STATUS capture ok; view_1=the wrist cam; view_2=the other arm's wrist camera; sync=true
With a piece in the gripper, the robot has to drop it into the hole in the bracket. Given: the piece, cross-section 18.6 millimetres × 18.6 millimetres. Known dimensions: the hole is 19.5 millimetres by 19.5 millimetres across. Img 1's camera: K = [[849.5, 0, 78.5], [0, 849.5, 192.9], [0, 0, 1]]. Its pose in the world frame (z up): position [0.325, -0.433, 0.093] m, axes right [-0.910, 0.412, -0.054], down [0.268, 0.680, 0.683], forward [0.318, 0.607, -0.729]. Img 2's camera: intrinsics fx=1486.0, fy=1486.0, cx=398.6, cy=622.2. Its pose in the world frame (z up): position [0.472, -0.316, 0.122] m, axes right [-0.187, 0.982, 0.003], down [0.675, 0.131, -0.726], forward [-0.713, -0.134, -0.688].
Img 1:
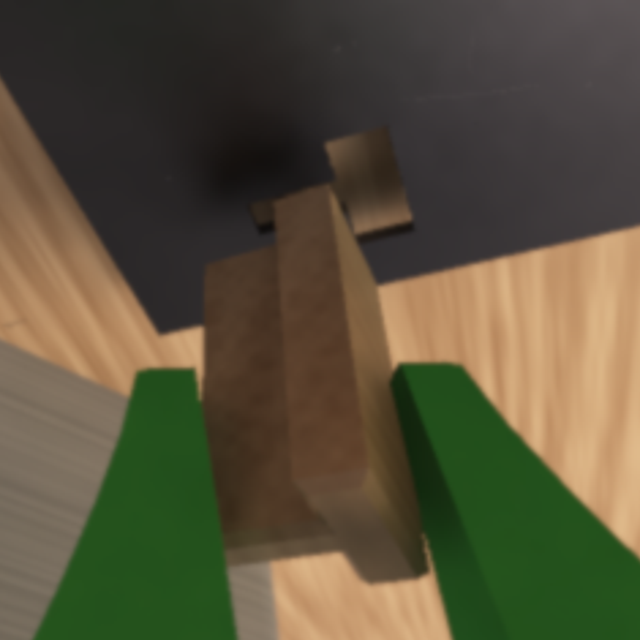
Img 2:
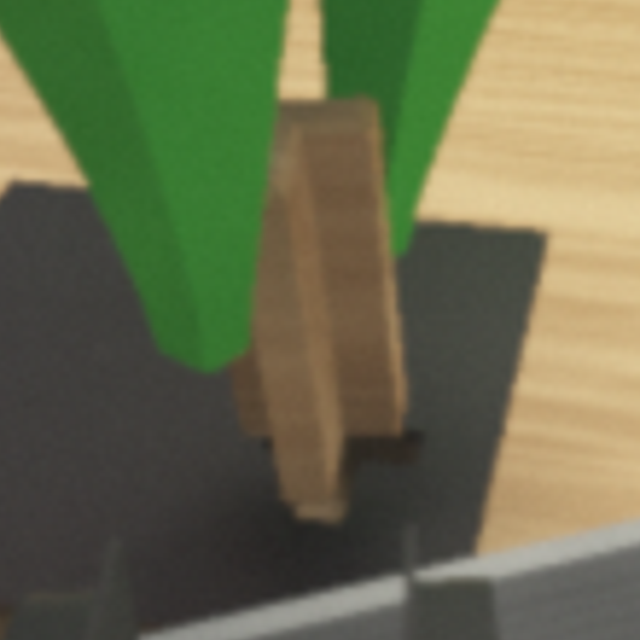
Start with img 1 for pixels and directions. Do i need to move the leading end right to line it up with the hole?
yes
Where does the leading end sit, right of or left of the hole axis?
left
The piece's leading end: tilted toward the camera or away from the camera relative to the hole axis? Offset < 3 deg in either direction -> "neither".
away
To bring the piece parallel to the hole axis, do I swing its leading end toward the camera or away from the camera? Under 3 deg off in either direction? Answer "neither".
toward
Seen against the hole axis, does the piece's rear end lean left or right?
left
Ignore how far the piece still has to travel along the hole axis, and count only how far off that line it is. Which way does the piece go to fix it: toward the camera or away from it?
Toward the camera, 1 mm.
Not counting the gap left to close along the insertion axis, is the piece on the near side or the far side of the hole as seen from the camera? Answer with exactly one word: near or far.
far
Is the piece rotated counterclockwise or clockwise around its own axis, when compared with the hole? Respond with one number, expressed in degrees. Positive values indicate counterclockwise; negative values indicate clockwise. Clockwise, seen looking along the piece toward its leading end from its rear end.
6
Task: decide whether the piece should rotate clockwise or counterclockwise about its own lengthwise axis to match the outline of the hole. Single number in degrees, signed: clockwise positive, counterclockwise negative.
6
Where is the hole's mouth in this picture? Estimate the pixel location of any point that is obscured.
(325, 201)
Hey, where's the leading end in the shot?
(281, 253)
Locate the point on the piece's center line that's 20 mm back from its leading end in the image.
(289, 380)
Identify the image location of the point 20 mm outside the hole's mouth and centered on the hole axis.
(353, 322)
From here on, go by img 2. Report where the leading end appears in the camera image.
(318, 455)
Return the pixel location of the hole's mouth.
(333, 468)
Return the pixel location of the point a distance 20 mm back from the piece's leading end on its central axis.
(296, 308)
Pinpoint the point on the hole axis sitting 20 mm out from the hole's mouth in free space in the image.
(328, 327)
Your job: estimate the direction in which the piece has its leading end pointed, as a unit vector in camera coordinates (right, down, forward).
[0.08, 0.70, 0.71]
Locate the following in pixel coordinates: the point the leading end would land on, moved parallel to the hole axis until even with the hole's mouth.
(320, 502)
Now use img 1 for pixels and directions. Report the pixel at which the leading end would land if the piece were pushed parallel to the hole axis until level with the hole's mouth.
(274, 214)
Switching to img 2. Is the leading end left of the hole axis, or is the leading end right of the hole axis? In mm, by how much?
2 mm left
